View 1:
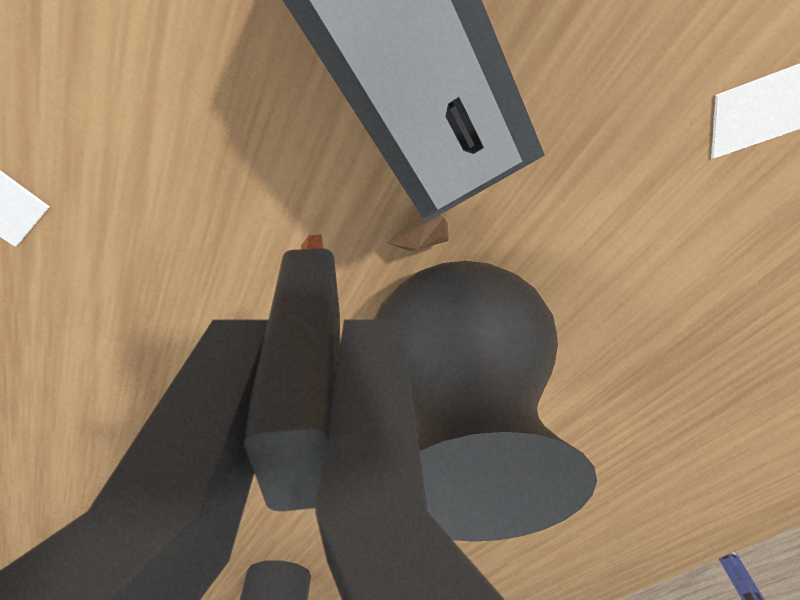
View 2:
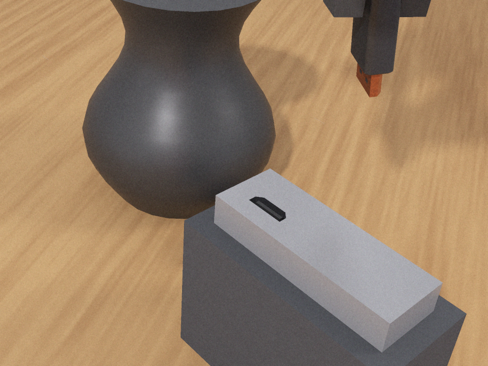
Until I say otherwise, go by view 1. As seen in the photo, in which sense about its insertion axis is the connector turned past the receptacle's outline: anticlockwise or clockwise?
clockwise

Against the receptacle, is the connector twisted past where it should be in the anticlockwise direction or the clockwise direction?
clockwise

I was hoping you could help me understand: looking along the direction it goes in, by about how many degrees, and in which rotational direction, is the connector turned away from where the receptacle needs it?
32° clockwise

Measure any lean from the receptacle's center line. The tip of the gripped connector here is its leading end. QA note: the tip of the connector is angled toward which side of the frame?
Left

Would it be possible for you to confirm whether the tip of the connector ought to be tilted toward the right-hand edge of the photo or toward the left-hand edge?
It ought to be tilted toward the right-hand edge.

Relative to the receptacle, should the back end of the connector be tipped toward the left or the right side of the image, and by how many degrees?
Toward the left side, 6 degrees

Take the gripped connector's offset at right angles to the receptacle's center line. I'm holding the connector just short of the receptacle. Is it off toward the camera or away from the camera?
It's off away from the camera.

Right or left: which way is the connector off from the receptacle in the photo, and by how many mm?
Left, 34.9 mm

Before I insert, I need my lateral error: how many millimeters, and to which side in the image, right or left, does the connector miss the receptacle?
34.9 mm, left

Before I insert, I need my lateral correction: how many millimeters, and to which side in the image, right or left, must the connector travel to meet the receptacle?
34.9 mm, right
